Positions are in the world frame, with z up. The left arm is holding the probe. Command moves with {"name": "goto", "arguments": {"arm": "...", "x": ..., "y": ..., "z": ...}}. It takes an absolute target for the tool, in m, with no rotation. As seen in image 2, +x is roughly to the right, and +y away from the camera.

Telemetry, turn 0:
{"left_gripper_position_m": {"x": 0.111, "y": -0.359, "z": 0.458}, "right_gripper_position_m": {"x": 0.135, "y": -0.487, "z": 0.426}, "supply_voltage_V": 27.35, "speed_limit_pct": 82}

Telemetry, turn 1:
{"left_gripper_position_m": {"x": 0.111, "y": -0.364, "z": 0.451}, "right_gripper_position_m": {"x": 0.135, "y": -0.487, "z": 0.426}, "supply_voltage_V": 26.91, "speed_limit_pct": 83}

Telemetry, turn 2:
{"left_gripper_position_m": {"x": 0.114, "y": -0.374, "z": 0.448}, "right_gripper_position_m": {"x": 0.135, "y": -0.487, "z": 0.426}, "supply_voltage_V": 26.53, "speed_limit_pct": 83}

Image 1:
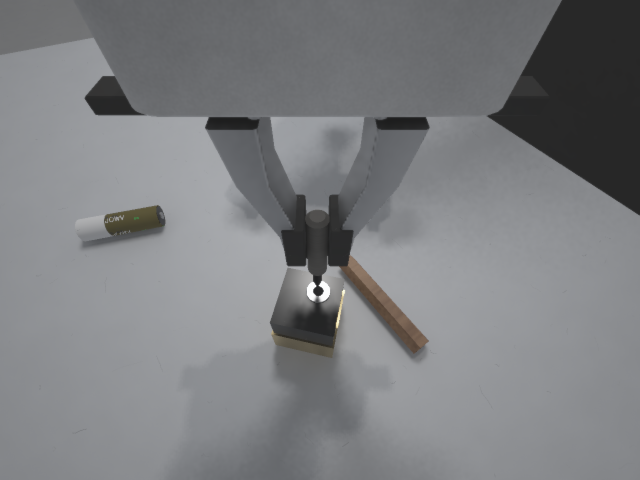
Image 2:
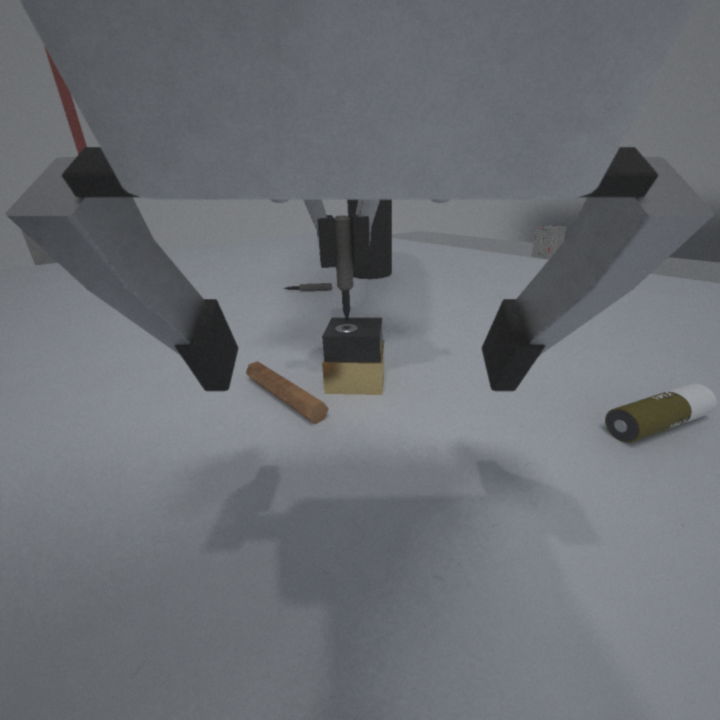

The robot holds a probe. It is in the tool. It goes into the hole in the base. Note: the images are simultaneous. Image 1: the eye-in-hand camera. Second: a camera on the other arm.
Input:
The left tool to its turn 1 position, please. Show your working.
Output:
Now at {"x": 0.114, "y": -0.374, "z": 0.448}
Move by {"x": -0.003, "y": 0.010, "z": 0.003}
x: 0.114 - 0.003 = 0.111
y: -0.374 + 0.010 = -0.364
z: 0.448 + 0.003 = 0.451
Answer: {"name": "goto", "arguments": {"arm": "left", "x": 0.111, "y": -0.364, "z": 0.451}}
